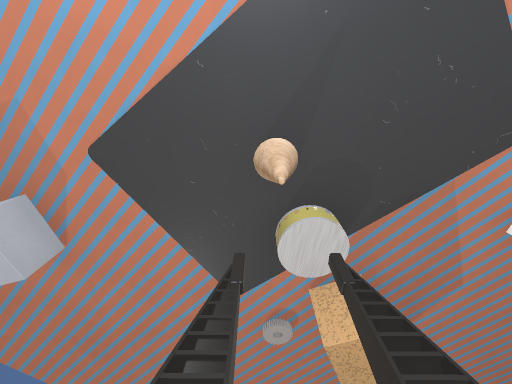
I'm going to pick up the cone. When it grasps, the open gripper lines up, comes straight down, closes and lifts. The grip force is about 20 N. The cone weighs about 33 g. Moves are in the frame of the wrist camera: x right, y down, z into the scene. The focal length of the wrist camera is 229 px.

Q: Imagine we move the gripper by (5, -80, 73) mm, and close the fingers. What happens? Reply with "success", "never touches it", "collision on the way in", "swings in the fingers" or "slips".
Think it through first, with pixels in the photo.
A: Open fingertips: (254, 147) and (308, 147)
Their height above the table: 52 mm
Way in: clear.
Between the pads: nothing. They close 15 mm to the side of it.
Answer: never touches it
